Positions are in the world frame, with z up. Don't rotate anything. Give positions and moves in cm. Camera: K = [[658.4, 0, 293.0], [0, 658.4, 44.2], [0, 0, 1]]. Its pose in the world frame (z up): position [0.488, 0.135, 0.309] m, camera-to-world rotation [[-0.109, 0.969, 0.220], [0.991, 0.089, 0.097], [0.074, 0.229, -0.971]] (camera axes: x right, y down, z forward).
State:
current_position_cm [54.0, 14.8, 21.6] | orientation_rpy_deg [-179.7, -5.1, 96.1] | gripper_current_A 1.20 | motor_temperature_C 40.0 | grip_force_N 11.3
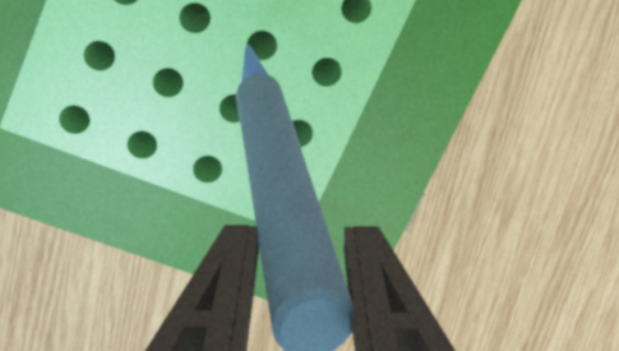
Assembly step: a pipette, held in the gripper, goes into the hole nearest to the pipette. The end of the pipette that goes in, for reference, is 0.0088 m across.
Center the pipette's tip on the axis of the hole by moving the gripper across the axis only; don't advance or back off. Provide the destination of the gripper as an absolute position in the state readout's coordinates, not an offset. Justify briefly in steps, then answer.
Now at [54.0, 14.8, 21.6]
Move by [0.1, 0.4, 0.0]
x: 54.0 + 0.1 = 54.1
y: 14.8 + 0.4 = 15.2
z: 21.6 + 0.0 = 21.6
Answer: [54.1, 15.2, 21.6]
